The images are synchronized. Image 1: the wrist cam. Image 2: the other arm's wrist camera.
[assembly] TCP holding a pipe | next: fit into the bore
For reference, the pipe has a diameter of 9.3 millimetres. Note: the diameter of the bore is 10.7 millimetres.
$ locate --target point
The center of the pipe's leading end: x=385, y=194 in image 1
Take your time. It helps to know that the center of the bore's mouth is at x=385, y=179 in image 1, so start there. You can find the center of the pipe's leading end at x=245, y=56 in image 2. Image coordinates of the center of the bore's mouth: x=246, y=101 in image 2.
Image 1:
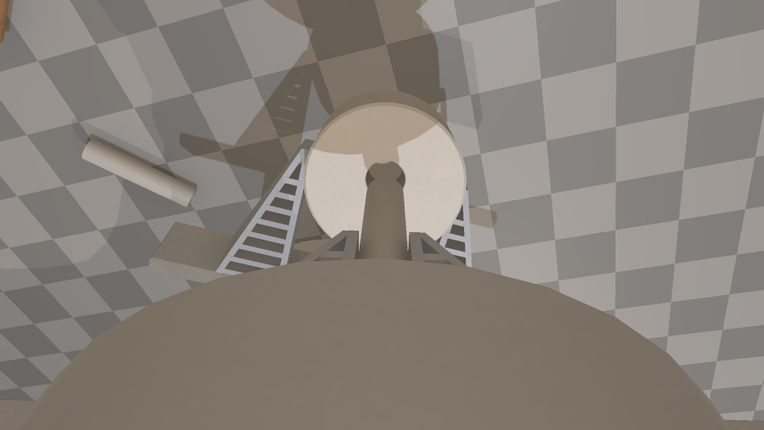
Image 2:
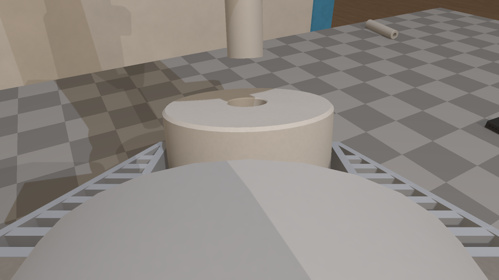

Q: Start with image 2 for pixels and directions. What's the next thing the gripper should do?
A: It's lined up and straight, so push it straight in.
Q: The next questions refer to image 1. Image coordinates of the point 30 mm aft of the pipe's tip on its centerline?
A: x=383, y=246
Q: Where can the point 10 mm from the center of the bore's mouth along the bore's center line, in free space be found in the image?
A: x=385, y=191
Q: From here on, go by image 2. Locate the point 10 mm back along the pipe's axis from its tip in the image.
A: x=244, y=15
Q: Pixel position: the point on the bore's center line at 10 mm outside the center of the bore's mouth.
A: x=245, y=64
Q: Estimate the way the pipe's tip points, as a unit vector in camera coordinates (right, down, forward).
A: [0.03, 0.94, 0.33]
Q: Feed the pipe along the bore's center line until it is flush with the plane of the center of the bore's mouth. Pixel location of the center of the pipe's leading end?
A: x=246, y=101
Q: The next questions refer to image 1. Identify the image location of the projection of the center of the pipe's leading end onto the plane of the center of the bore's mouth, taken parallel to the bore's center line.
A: x=385, y=179
